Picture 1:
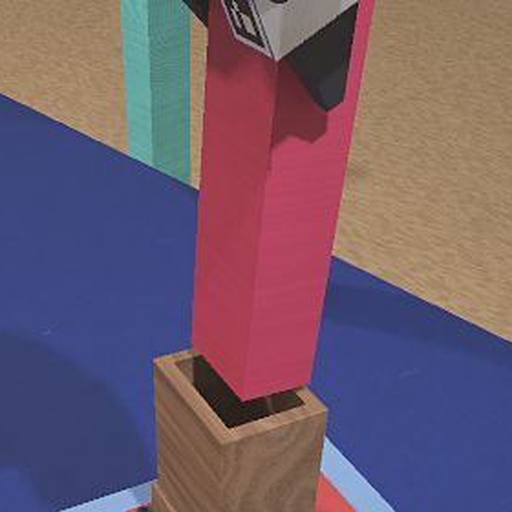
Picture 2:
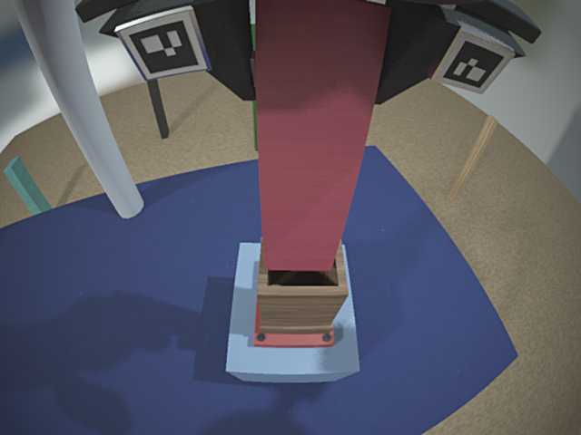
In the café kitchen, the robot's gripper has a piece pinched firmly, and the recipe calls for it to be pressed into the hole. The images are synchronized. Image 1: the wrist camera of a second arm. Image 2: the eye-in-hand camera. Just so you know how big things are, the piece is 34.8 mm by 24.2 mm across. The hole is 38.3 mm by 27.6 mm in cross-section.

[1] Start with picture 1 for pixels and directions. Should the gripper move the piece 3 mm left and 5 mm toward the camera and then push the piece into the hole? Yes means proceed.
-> No. Swing the piece's upper end 3 degrees left, pivoting on its tip. Then make that move, and slide it straight in.
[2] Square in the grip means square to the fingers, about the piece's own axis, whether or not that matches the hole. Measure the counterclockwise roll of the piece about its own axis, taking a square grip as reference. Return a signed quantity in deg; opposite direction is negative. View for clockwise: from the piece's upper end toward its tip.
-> 0
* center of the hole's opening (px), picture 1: (238, 382)
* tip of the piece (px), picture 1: (248, 365)
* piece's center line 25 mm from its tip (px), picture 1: (256, 295)
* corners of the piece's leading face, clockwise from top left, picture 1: (194, 345), (253, 332), (305, 385), (243, 401)
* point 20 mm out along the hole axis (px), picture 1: (240, 329)
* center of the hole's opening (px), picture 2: (302, 264)
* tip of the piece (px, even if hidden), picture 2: (297, 252)
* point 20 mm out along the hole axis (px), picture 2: (305, 243)
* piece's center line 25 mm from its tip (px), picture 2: (300, 222)
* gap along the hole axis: 3 mm
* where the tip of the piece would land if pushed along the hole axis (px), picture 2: (297, 256)
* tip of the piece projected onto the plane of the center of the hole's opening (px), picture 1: (248, 374)
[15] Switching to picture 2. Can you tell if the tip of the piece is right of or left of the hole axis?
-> left
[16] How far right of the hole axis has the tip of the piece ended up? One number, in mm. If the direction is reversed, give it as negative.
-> -3
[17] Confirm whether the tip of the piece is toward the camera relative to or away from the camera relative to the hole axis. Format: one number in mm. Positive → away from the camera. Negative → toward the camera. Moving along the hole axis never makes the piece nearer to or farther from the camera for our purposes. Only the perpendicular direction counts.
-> 5
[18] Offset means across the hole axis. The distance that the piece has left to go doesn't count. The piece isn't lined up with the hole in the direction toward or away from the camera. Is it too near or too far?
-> Too far
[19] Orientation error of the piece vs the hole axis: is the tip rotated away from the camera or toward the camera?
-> toward
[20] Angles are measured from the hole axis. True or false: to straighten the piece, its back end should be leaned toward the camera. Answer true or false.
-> true
